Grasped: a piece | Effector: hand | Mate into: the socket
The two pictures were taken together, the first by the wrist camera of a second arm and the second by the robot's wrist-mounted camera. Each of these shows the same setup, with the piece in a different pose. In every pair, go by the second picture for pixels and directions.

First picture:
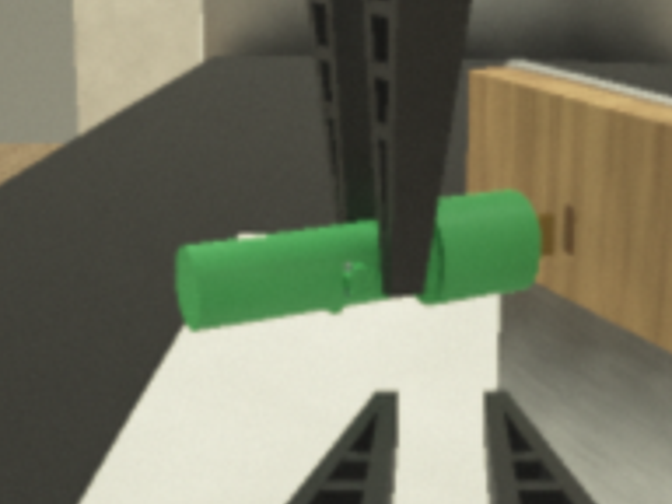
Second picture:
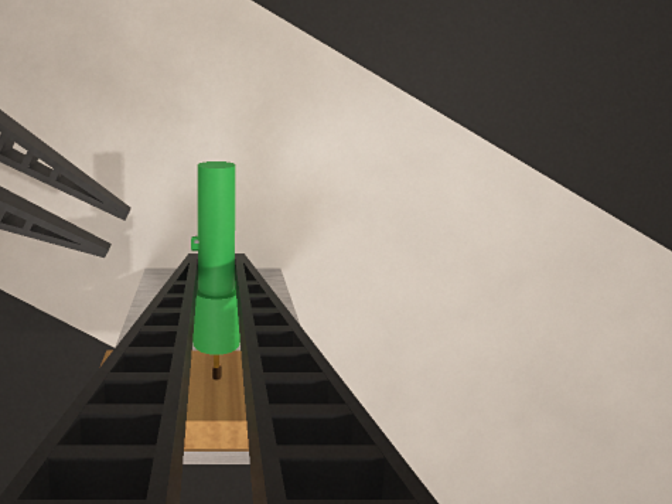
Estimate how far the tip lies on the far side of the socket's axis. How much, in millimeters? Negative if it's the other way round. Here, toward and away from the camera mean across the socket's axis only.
0.0
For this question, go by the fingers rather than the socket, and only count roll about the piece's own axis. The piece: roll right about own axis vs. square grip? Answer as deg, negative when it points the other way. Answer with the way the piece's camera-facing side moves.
0
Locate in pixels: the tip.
(216, 361)
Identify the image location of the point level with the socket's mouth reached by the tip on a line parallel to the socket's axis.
(216, 371)

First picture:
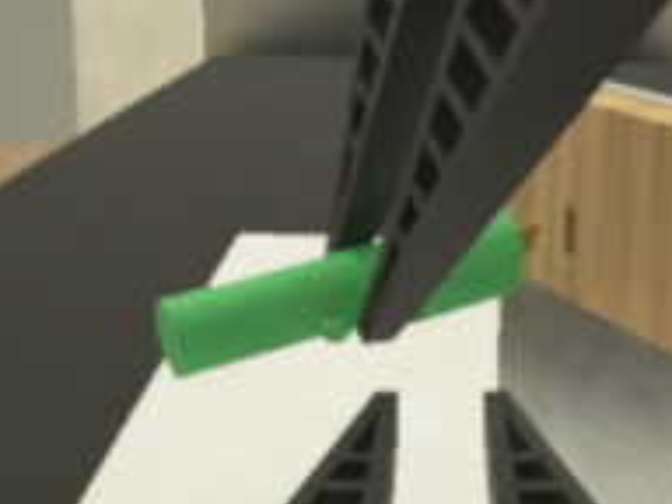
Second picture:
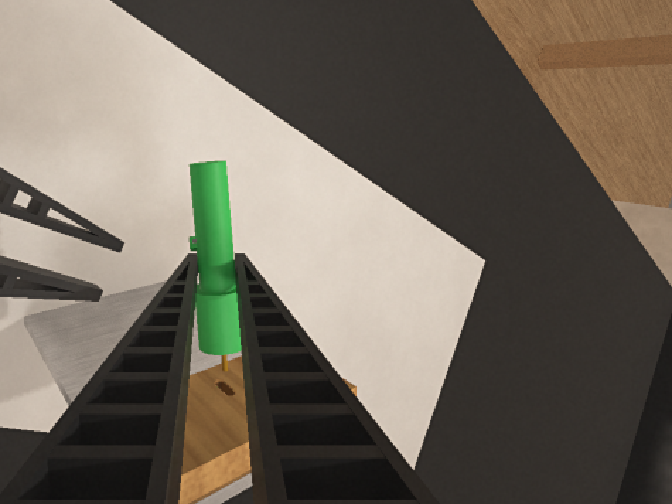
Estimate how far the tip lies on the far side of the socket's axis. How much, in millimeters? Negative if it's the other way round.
0.0
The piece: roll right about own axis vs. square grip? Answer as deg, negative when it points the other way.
2
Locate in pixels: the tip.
(224, 366)
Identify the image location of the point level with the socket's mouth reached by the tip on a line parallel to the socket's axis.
(225, 387)

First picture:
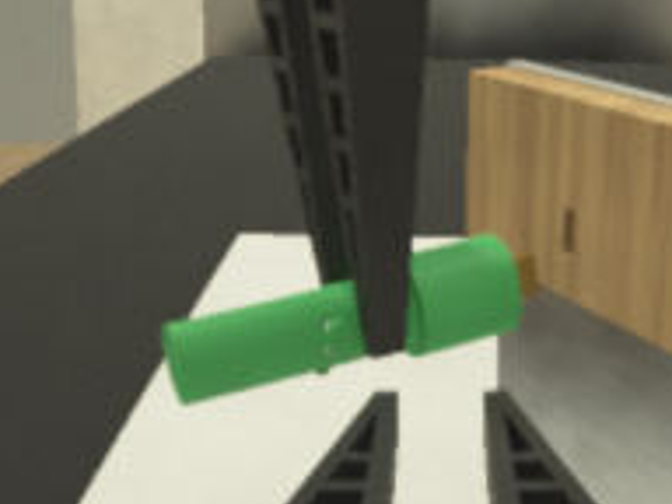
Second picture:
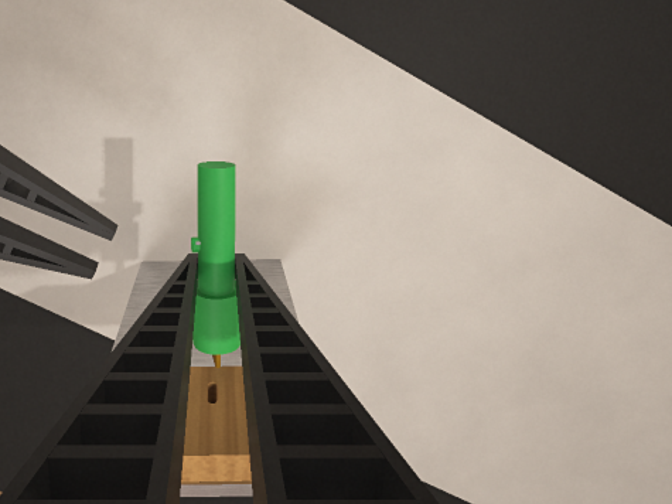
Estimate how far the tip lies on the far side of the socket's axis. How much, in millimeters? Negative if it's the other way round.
8.0
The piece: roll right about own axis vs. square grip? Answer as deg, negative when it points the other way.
10
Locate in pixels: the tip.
(216, 361)
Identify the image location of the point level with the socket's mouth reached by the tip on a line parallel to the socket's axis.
(216, 376)

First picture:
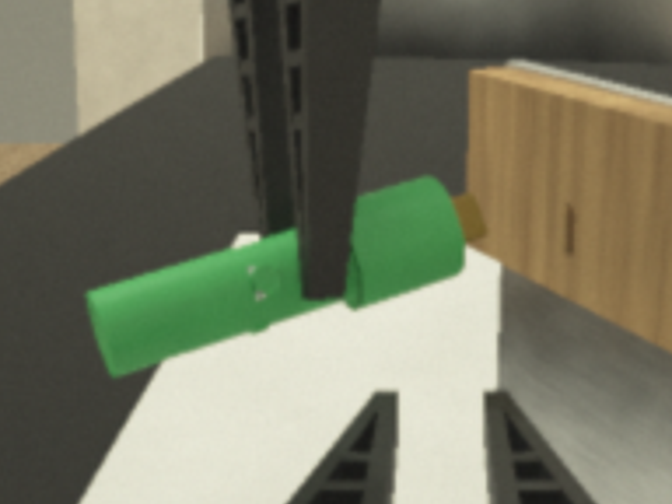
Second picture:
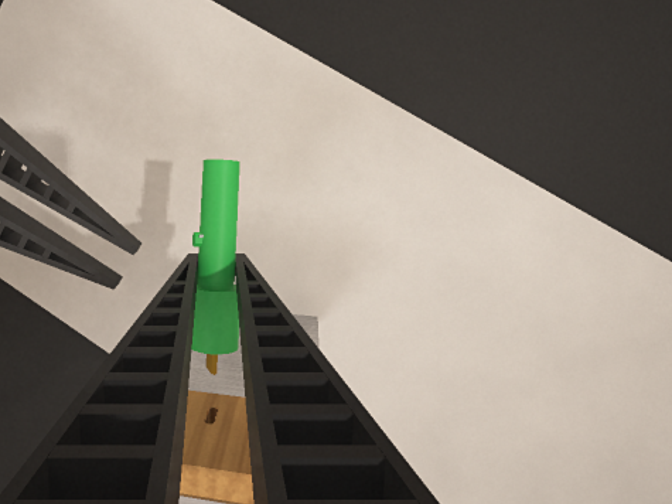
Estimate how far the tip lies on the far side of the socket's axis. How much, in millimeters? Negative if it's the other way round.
-5.9
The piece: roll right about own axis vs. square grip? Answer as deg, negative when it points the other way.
16
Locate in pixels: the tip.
(211, 370)
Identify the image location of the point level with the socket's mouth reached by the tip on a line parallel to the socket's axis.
(210, 425)
